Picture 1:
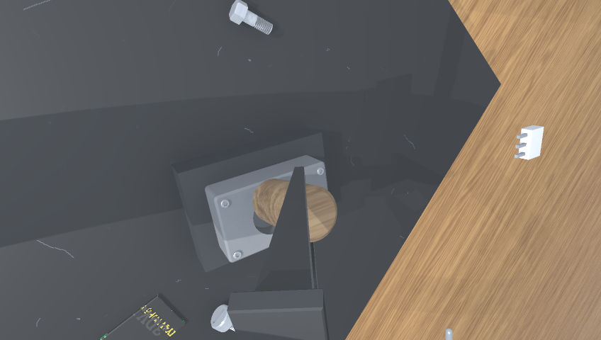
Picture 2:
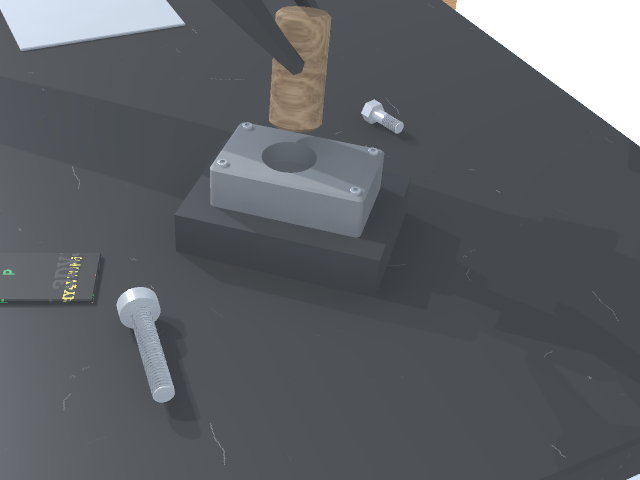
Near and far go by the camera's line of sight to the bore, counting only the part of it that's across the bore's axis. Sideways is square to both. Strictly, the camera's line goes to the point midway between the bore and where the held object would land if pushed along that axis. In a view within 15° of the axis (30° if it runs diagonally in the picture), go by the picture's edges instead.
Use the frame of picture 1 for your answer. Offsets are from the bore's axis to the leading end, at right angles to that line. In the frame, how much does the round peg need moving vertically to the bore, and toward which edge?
7.0 mm, toward the bottom edge
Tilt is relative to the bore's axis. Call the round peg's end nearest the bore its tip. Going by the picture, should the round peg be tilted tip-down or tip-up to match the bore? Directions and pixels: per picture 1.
tip-up
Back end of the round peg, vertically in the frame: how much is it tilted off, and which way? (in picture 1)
6°, up
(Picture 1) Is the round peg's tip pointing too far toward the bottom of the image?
Yes
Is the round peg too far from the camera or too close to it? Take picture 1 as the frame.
Too close to the camera, by 13.3 mm.
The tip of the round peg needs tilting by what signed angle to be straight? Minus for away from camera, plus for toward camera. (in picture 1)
+12°
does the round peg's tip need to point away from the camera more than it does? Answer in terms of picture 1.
no
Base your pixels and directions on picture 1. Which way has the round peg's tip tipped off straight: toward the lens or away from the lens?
Away from the lens, by 12°.
